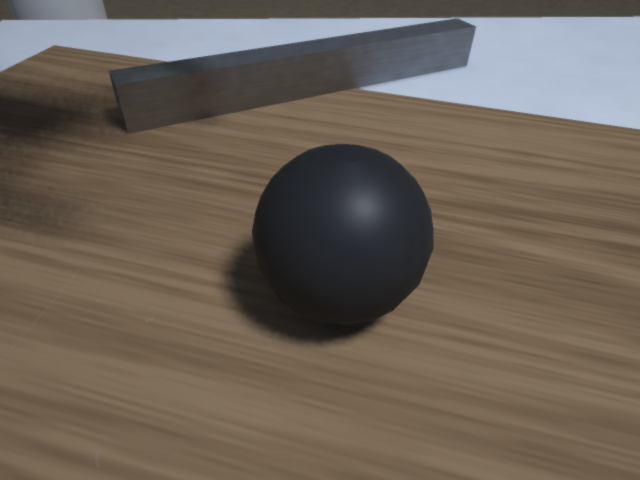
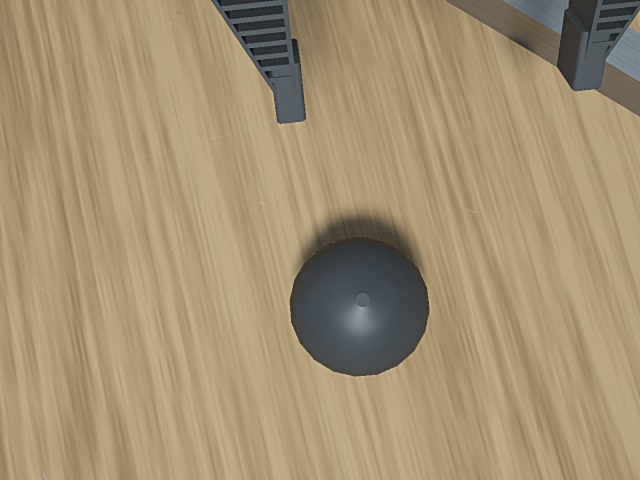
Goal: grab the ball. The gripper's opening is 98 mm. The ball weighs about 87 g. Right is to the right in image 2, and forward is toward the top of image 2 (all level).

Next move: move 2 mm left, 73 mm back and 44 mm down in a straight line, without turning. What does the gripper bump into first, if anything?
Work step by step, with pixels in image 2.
Path of the gripper's tip: [434, 93] to [419, 298]
Height above the table: 117 mm to 74 mm
Nothing is in the way.
Answer: Nothing
